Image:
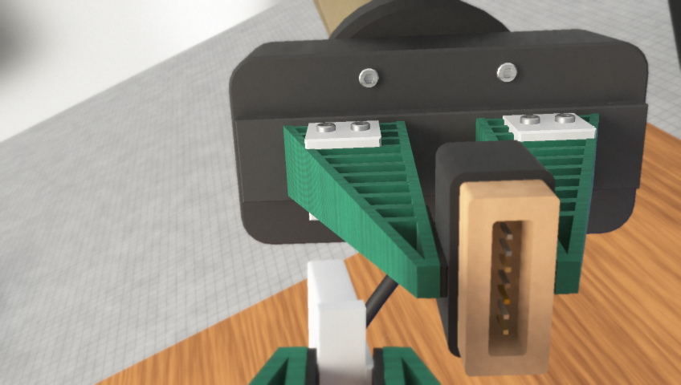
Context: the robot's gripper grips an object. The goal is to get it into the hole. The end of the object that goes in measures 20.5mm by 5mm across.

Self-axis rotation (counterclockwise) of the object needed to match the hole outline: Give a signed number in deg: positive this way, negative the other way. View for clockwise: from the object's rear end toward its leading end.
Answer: 2
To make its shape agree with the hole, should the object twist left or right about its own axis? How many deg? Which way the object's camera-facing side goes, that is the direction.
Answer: left, 2°
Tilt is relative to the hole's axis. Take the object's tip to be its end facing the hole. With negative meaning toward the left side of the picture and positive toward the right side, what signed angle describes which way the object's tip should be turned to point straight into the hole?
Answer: +9°
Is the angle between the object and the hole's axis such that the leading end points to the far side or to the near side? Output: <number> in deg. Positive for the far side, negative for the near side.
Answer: -2
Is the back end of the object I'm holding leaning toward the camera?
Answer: No.
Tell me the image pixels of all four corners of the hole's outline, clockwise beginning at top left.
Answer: (492, 221), (534, 219), (526, 355), (487, 356)
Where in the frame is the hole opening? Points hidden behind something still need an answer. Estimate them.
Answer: (510, 290)
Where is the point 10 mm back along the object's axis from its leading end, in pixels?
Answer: (336, 365)
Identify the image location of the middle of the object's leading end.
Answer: (326, 324)
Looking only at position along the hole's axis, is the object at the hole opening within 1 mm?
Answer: yes
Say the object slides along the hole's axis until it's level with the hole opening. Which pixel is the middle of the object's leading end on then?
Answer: (326, 322)
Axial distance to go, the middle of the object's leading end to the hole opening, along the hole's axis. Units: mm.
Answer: 1 mm
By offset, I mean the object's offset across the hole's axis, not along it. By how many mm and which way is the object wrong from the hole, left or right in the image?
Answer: 26 mm left
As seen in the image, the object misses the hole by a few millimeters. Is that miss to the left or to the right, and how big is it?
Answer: To the left, 26 mm
